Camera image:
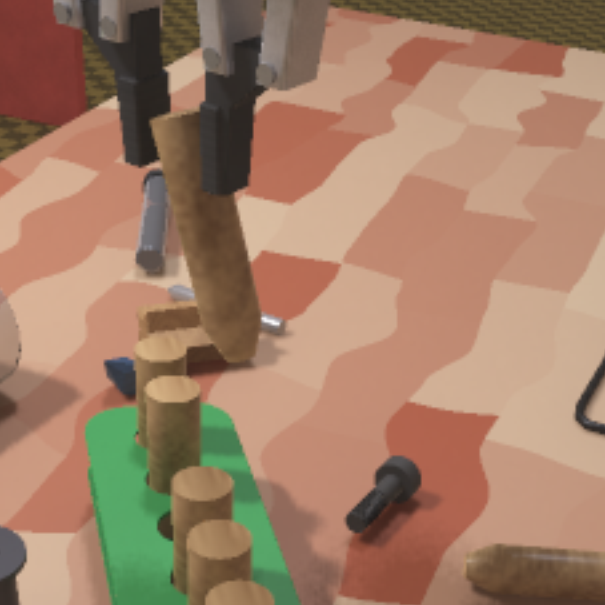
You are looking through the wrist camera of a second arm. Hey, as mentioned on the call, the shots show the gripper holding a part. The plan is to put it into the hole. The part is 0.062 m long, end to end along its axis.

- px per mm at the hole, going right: 3.5
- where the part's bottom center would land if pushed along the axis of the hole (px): (238, 525)
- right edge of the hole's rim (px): (219, 525)

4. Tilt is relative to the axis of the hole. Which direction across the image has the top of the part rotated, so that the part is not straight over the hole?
Left

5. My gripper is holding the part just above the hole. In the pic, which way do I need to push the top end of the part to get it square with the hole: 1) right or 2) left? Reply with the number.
1
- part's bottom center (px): (241, 357)
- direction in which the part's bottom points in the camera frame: [0.19, 0.88, 0.43]
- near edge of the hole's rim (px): (187, 544)
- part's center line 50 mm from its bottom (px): (193, 162)
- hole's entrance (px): (188, 525)
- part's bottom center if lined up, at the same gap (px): (185, 355)

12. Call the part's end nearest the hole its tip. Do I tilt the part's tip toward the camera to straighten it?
No.

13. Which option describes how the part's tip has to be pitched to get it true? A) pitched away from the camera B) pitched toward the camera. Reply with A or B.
A
